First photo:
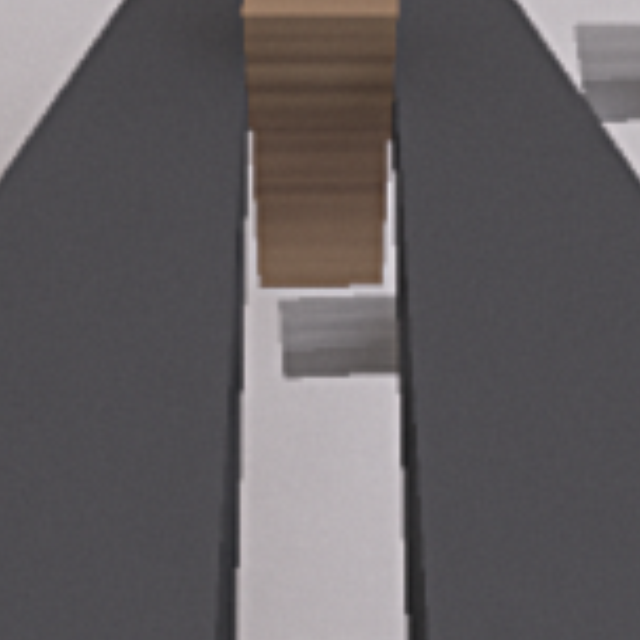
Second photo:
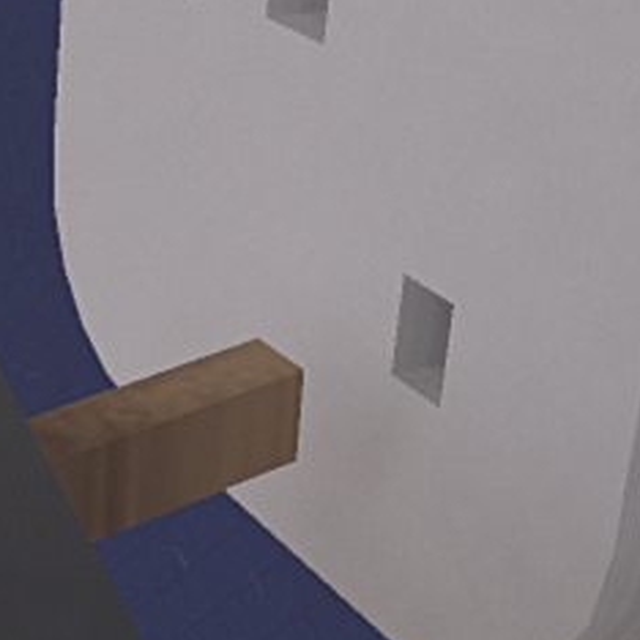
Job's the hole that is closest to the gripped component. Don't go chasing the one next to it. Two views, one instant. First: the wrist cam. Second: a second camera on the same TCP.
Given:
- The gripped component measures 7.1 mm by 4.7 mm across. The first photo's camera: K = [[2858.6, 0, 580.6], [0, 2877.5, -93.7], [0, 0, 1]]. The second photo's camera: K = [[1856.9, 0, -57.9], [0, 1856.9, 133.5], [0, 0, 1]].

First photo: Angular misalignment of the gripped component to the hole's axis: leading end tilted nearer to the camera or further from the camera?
further

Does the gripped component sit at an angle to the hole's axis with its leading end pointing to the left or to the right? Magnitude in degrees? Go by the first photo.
right, 3 degrees

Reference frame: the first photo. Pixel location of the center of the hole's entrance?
x=344, y=335

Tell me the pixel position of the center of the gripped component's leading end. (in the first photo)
x=320, y=249

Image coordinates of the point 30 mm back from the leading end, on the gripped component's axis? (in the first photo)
x=320, y=23

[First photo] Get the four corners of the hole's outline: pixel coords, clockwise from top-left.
x=278, y=298, x=404, y=293, x=411, y=373, x=283, y=379

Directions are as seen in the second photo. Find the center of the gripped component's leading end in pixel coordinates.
x=277, y=399

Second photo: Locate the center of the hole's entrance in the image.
x=421, y=340

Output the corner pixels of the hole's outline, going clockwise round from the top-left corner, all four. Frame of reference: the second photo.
x=403, y=273, x=453, y=304, x=439, y=408, x=391, y=374

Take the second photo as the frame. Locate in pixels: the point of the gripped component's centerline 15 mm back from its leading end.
x=90, y=469

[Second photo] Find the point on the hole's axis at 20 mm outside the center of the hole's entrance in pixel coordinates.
x=168, y=389

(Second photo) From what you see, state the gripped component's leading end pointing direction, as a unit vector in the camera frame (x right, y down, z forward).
[0.86, -0.23, 0.45]

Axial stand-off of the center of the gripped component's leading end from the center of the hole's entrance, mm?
11.5 mm

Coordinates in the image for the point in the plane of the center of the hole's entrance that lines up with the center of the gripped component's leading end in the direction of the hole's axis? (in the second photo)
x=417, y=370

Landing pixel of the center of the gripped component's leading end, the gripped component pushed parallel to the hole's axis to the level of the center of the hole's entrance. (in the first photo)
x=306, y=337
